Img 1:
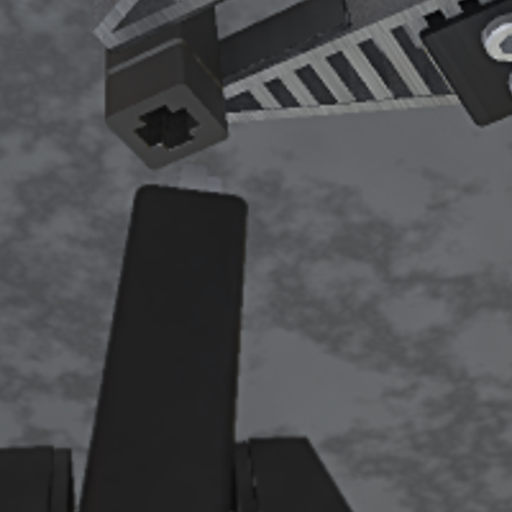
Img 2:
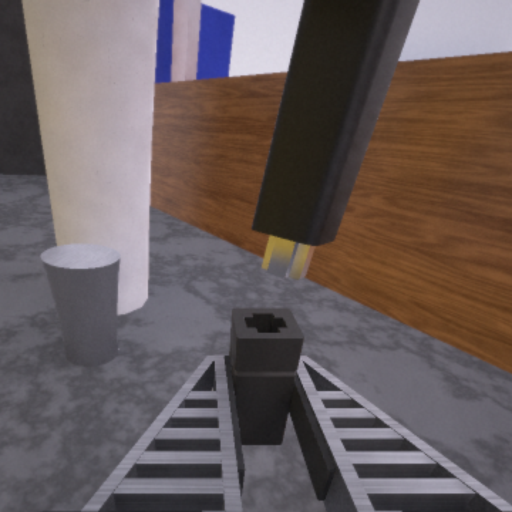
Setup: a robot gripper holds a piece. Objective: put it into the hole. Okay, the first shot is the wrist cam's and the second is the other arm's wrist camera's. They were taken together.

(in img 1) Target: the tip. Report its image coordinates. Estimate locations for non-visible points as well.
(193, 183)
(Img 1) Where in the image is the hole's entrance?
(167, 128)
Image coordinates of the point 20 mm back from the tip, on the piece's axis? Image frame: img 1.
(172, 358)
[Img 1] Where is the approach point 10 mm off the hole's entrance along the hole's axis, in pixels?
(171, 205)
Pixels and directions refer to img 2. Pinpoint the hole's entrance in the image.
(265, 322)
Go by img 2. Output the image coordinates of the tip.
(283, 272)
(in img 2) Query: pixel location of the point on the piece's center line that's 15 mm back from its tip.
(320, 144)
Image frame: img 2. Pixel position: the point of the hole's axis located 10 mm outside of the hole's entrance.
(273, 260)
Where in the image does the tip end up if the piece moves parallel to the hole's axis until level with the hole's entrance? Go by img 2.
(274, 332)
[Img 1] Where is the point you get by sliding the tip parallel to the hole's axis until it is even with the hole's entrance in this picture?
(188, 113)
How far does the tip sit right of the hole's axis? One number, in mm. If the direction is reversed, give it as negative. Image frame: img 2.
1.5
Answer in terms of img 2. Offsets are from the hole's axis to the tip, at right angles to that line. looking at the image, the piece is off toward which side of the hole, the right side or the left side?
the right side
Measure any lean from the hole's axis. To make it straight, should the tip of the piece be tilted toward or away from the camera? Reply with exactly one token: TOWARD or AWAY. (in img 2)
AWAY
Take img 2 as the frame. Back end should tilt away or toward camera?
toward
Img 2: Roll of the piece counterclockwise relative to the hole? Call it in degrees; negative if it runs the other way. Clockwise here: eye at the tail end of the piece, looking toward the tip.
-35
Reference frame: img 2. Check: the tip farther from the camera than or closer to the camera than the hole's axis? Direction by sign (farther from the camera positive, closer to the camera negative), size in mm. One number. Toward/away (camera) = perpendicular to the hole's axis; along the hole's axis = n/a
-2.8
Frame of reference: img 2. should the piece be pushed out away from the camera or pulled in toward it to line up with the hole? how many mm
pushed out away from the camera, 2.8 mm
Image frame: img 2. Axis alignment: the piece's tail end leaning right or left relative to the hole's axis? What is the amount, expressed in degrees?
8° right
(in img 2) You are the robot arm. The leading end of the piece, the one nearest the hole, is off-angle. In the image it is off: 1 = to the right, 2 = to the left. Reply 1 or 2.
2
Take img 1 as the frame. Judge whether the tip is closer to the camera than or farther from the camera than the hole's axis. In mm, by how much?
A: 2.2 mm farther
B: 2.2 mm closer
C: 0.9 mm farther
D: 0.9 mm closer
B
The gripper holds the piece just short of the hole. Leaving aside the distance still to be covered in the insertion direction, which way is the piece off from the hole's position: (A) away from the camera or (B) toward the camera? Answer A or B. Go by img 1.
B
